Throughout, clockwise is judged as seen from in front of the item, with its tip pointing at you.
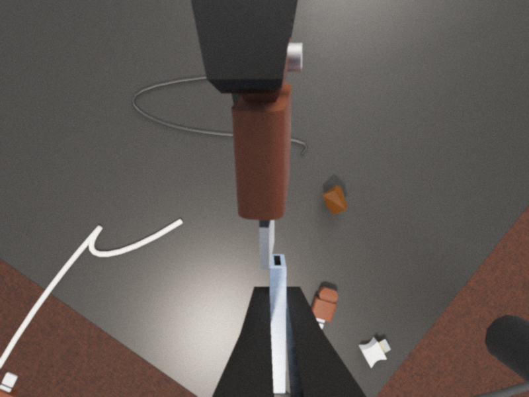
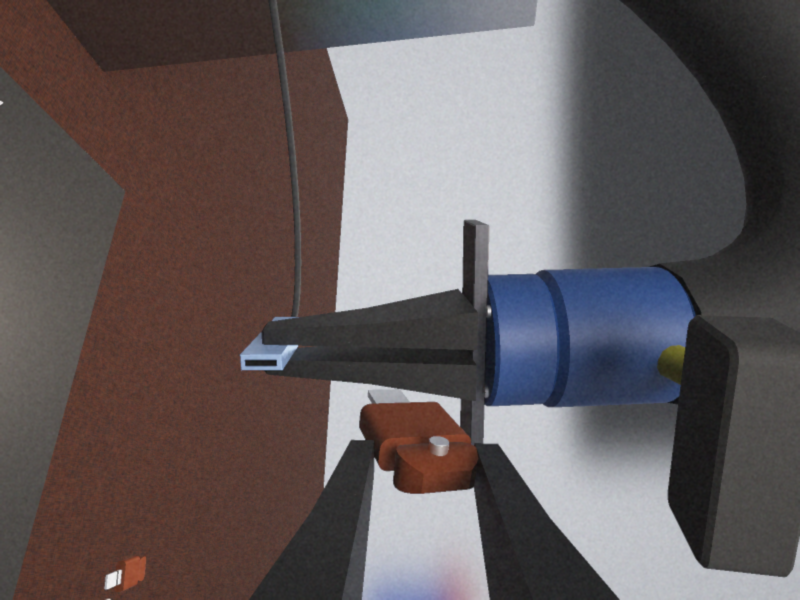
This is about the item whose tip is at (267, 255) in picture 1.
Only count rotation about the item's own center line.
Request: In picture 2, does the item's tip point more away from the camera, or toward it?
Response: away
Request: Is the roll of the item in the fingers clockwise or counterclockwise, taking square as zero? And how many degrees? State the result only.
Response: counterclockwise, 5 deg
